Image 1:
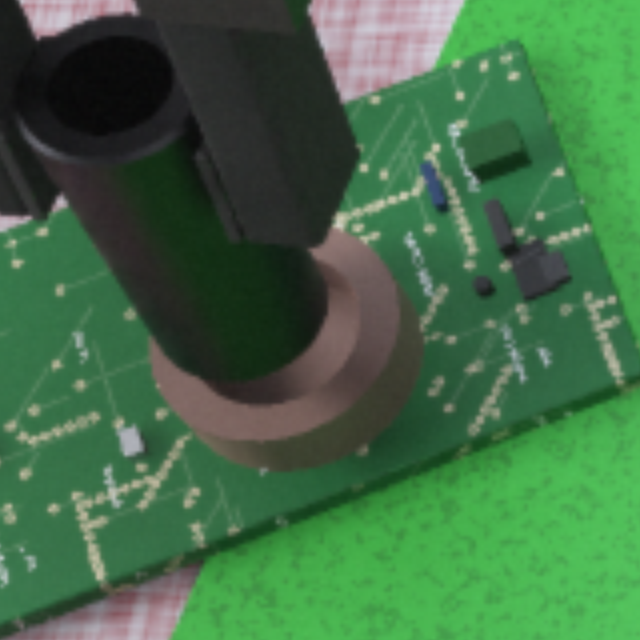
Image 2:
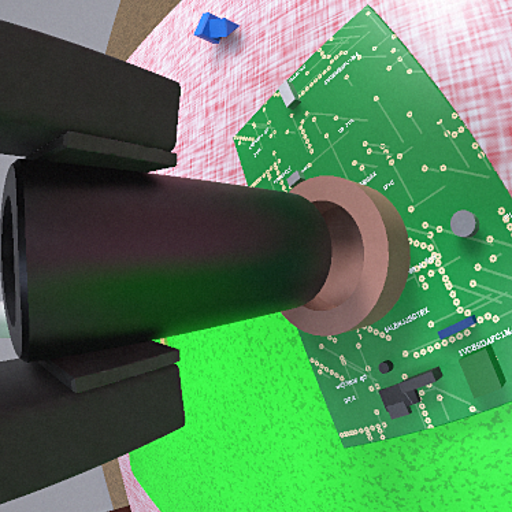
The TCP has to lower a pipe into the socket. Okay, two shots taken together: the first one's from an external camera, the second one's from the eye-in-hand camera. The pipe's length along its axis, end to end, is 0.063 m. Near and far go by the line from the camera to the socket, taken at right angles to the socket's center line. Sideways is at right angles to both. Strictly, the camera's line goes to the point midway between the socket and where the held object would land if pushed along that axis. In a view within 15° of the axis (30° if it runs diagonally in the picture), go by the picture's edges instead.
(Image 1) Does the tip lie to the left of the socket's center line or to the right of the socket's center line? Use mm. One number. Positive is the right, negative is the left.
-2.2
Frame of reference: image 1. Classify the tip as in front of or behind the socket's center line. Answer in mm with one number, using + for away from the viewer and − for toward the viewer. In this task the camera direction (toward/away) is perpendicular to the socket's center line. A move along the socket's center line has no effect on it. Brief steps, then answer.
Image 1: tip at (241, 310), socket at (274, 329)
Image 2: tip at (282, 250), socket at (317, 255)
Let g be the gap along the axis, d the offset away from image 1's camera, and s the offset to the right in image 1
s ≈ -2.2 mm
In image 1 it looks 5.7 mm out along the axis: 0.59 g + 0.81 d = 5.7
In image 2 it looks 8.7 mm out along the axis: 0.64 g - 0.53 d - 0.56 s = 8.7
Solving: g = 10.9 mm, d = -0.9 mm
=> -0.9
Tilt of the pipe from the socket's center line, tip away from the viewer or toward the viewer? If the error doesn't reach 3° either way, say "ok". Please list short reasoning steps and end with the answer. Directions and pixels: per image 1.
Tip at (241, 310)
50 mm back along its center line: (140, 136)
If it were straight, that would be at (113, 157)
The difference has a component of 3.7 px away from the viewer
At about 5.26 px/mm, that's 3.7 / 5.26 = 0.7 mm
Its rear end leans asin(0.7 / 50) = 1° that way, so its tip points toward the viewer
=> ok
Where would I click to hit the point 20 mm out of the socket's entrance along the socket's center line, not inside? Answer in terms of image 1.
(228, 273)
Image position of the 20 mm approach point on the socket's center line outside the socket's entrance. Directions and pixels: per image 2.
(261, 253)
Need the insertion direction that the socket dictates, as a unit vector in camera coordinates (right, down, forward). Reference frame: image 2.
[0.62, 0.06, 0.78]
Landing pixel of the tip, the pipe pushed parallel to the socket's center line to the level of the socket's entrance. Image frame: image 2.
(310, 252)
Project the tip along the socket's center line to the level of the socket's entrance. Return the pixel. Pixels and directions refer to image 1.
(266, 339)
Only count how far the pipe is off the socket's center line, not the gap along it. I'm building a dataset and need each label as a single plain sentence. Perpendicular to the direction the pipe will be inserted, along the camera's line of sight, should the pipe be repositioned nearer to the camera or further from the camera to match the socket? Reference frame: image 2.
It should be repositioned nearer to the camera.
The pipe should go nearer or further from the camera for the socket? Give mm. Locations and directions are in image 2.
Nearer, 2.2 mm.
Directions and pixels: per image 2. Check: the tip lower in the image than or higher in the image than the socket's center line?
higher
